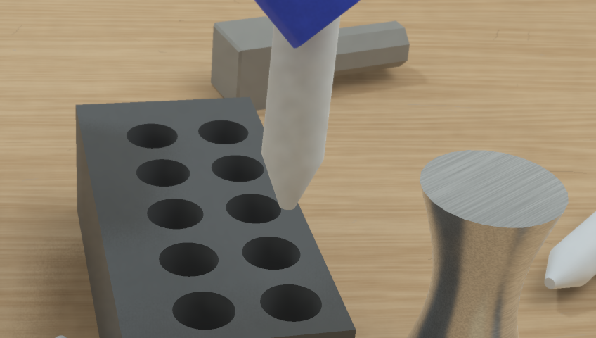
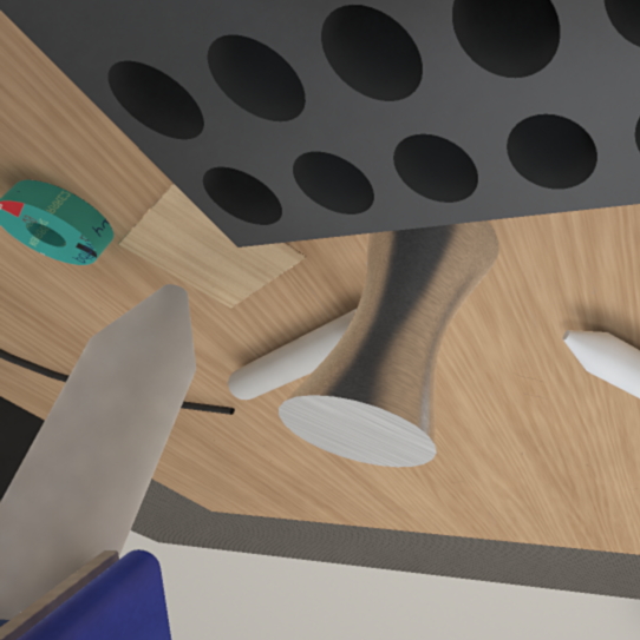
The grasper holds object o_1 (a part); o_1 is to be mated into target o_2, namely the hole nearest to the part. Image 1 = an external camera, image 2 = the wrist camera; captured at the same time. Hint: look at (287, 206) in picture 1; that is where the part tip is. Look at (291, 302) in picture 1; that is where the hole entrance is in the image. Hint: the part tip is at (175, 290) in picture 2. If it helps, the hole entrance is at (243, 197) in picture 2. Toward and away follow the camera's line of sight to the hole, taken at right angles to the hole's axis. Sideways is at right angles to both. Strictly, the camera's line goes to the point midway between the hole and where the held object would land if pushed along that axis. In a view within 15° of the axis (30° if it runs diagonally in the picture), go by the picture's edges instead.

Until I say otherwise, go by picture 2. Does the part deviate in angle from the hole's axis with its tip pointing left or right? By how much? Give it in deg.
Left, 7 deg
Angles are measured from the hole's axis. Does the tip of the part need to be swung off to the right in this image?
Yes.
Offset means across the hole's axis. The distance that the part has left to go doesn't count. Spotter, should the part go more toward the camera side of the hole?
No
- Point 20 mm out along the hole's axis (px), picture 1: (297, 237)
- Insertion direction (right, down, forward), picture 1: [-0.08, 0.86, 0.50]
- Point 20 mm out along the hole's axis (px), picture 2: (194, 269)
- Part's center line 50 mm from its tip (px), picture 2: (29, 597)
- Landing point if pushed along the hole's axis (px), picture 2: (246, 186)
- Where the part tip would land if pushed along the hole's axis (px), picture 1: (279, 296)
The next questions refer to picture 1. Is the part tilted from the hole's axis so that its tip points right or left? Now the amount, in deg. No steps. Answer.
Left, 1 deg
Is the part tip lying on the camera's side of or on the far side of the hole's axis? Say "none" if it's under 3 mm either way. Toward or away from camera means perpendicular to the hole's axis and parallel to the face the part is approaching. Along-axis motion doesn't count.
none
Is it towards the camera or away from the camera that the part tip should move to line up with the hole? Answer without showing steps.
Towards
